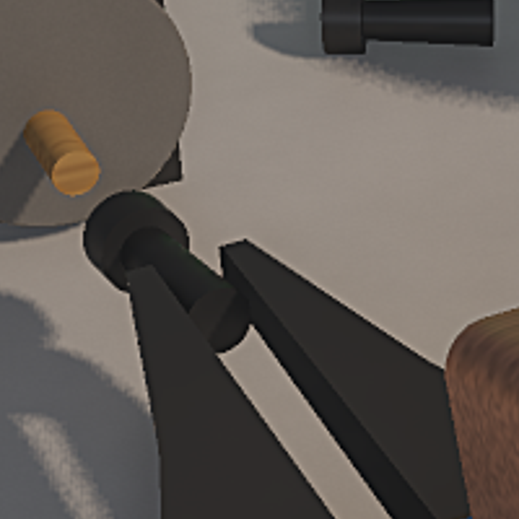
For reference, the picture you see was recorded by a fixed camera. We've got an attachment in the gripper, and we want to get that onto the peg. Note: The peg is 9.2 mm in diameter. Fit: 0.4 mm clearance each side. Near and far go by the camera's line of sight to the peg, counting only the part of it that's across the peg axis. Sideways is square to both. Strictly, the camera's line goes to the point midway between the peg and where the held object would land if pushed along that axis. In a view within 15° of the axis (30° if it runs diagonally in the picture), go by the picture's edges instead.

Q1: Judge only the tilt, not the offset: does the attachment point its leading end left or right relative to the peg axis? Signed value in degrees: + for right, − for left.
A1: -5.9
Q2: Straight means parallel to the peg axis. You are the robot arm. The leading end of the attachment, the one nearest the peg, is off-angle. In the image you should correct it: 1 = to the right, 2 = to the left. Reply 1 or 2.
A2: 1
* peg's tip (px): (75, 173)
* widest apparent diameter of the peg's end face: 49 px
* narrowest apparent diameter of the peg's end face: 42 px
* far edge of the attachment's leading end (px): (148, 264)
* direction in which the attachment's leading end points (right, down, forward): [-0.55, -0.41, 0.73]
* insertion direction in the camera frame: [-0.47, -0.49, 0.73]
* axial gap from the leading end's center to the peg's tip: 27.1 mm
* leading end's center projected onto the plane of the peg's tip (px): (81, 168)
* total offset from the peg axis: 1.4 mm
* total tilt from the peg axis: 6.1°
